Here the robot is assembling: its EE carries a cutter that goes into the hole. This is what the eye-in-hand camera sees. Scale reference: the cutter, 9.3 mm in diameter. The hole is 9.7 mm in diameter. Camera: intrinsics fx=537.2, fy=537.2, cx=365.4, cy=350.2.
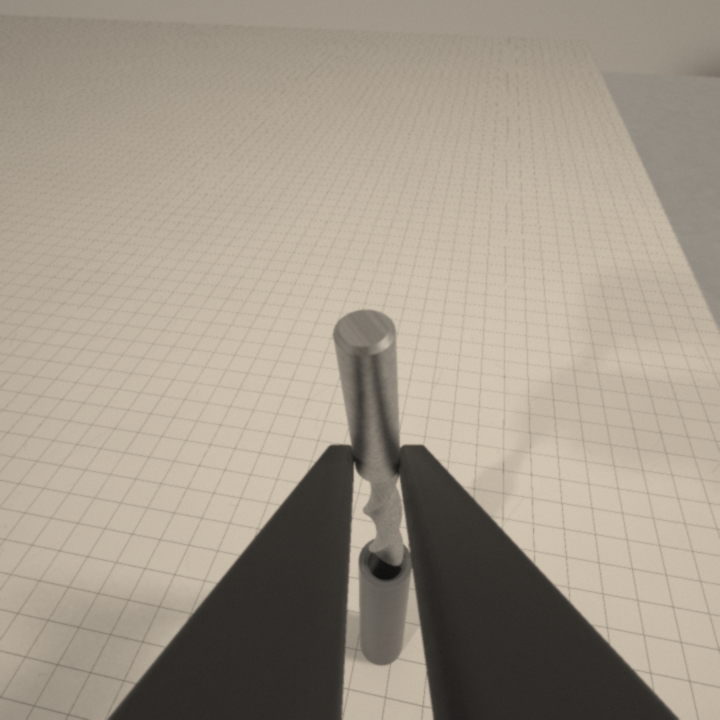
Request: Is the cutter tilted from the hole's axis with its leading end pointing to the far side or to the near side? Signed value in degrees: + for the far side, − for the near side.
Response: 8

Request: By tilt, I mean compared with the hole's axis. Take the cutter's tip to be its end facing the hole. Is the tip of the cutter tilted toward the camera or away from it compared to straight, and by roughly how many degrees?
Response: Away from the camera, 8°

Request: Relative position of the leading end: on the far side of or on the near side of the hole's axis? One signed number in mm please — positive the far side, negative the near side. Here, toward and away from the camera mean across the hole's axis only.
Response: 0.6

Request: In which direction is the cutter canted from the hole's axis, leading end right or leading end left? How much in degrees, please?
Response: 3° right

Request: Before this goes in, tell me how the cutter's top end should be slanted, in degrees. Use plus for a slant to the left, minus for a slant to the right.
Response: -3°
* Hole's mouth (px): (385, 561)
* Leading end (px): (386, 553)
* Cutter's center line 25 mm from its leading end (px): (382, 515)
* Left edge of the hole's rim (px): (367, 560)
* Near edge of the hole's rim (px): (384, 578)
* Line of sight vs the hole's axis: 27°
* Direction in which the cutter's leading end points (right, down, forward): [0.07, 0.65, 0.75]
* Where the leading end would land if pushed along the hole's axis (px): (386, 559)
